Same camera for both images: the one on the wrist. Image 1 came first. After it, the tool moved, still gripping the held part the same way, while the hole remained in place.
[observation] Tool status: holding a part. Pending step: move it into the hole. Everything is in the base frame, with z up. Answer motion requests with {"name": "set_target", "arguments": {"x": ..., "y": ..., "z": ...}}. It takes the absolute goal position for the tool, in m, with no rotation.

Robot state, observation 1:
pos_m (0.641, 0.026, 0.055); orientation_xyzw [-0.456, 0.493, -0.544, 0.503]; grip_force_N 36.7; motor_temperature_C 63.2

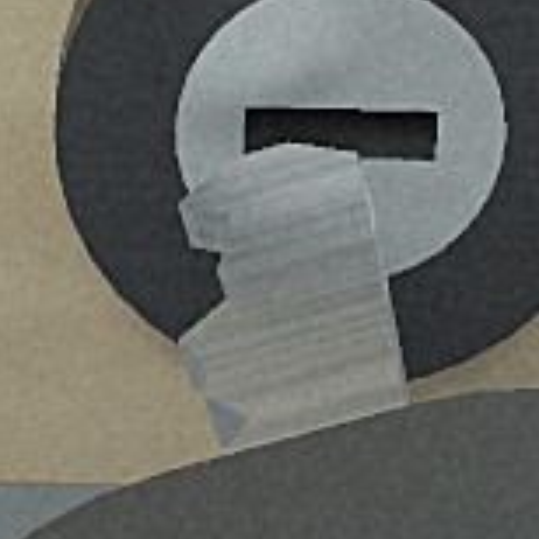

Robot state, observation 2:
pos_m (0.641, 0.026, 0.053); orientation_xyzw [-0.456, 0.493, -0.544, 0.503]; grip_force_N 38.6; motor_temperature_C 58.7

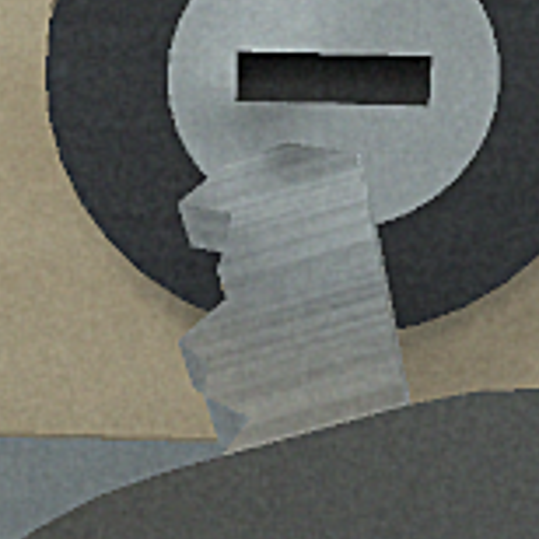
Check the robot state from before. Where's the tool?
(0.641, 0.026, 0.053)

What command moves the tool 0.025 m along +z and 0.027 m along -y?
{"name": "set_target", "arguments": {"x": 0.641, "y": -0.001, "z": 0.078}}
